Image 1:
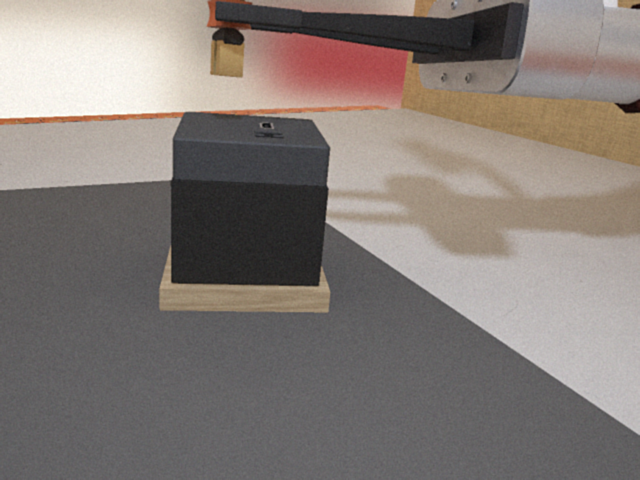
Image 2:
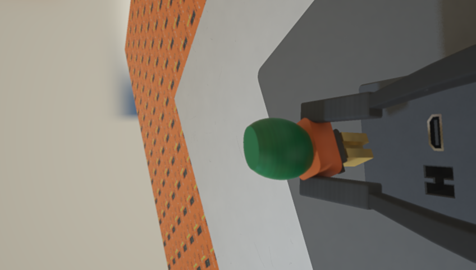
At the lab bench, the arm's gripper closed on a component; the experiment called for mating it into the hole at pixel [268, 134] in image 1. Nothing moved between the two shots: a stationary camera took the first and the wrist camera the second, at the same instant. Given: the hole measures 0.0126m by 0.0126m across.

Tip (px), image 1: (226, 76)
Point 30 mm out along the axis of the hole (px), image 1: (272, 69)
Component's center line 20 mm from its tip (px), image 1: (228, 32)
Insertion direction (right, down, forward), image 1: [-0.09, 0.93, 0.36]
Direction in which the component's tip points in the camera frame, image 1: [-0.09, 0.96, 0.26]
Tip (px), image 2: (361, 150)
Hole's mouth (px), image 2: (438, 180)
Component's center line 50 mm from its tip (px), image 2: (271, 148)
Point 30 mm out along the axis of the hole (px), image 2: (392, 190)
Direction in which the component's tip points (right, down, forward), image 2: [0.89, 0.04, 0.46]
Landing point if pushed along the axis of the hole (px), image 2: (395, 145)
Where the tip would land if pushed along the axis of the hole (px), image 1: (224, 125)

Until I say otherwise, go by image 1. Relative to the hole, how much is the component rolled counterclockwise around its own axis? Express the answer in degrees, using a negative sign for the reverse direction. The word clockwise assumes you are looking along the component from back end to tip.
22

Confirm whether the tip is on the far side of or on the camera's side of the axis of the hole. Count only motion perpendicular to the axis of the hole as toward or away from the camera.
Far side

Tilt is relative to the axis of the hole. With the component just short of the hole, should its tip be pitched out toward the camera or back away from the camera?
Back away from the camera

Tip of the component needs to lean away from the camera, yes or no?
Yes

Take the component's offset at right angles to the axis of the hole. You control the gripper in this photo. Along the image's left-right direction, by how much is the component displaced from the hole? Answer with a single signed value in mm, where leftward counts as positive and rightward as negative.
+21.5 mm

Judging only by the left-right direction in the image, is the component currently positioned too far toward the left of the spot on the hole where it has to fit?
Yes

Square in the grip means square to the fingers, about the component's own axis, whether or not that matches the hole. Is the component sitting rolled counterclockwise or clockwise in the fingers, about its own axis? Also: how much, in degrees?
Counterclockwise, 22°

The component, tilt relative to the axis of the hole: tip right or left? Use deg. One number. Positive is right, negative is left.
-1

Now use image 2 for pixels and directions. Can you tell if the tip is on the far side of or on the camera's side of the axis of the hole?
Far side

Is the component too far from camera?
Yes

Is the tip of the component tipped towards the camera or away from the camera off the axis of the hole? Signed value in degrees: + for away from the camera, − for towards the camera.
2

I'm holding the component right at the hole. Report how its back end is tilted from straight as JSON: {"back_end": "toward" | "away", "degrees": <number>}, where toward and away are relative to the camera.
{"back_end": "toward", "degrees": 2}
